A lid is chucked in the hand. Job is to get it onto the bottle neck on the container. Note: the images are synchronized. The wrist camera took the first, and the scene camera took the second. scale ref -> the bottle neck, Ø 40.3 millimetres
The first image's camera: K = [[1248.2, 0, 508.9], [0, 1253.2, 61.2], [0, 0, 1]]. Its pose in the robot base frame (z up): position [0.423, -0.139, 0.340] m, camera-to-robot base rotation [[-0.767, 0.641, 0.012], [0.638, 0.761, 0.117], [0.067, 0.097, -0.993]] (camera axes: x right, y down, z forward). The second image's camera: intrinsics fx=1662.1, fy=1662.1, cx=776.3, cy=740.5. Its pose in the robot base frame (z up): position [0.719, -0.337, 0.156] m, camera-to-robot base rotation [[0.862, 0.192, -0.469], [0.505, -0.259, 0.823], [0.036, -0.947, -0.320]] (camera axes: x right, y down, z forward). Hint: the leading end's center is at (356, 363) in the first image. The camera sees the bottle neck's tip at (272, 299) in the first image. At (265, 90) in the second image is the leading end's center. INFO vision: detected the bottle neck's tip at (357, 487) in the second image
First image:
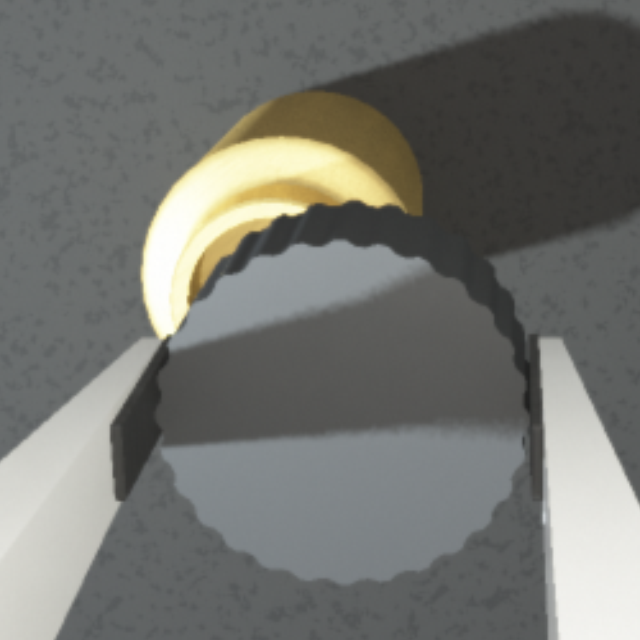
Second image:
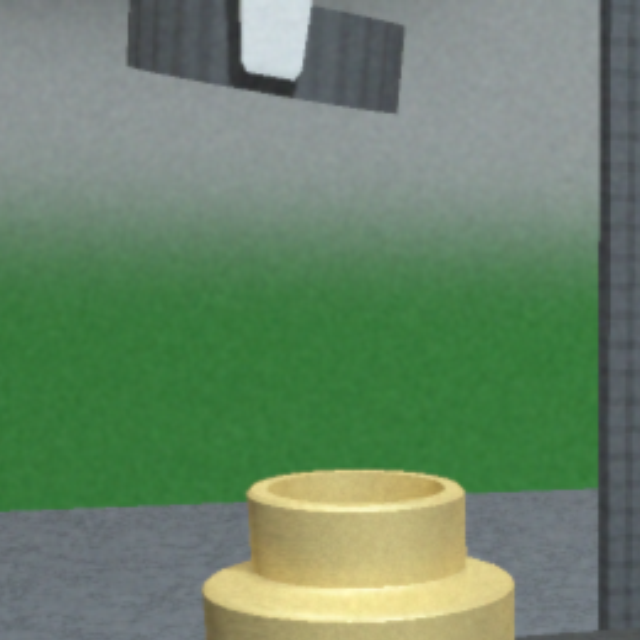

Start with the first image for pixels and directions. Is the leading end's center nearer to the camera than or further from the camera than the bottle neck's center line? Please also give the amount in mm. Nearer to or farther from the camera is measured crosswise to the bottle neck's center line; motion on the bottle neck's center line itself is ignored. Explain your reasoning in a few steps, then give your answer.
The first image: leading end at (356, 363), bottle neck at (272, 299)
The second image: leading end at (265, 90), bottle neck at (357, 487)
Let g be the gap along the axis, d the offset away from the first image's camera, and s the offset to the right in the first image
s ≈ 16.2 mm
In the first image it looks 3.8 mm out along the axis: 0.3 g + 0.95 d - 0.1 s = 3.8
In the second image it looks 73.1 mm out along the axis: 0.98 g - 0.04 d + 0.17 s = 73.1
Solving: g = 71.1 mm, d = -16.7 mm
=> 16.7 mm nearer

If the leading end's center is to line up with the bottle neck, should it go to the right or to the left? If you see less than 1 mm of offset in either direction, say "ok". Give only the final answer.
Left

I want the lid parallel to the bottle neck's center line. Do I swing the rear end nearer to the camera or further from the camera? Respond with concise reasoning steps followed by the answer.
Leading end at (356, 363)
10 mm back along its center line: (347, 397)
If it were straight, that would be at (352, 388)
The difference has a component of 9.9 px further from the camera
At about 7.38 px/mm, that's 9.9 / 7.38 = 1.3 mm
Its rear end leans asin(1.3 / 10) = 7° that way, so its leading end points nearer to the camera
=> Nearer
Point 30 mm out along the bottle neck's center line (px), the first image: (251, 349)
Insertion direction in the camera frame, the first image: [-0.07, -0.10, 0.99]
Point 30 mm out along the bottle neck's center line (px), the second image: (349, 326)
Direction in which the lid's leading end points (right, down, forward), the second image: [-0.17, 0.93, 0.34]
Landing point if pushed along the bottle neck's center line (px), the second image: (287, 470)
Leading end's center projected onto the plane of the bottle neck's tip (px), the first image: (376, 241)

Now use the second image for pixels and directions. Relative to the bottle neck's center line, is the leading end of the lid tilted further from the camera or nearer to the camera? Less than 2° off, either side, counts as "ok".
Further

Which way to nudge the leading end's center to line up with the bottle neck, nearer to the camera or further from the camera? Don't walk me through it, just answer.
Nearer

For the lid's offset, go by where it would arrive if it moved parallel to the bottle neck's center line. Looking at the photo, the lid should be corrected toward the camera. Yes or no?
Yes
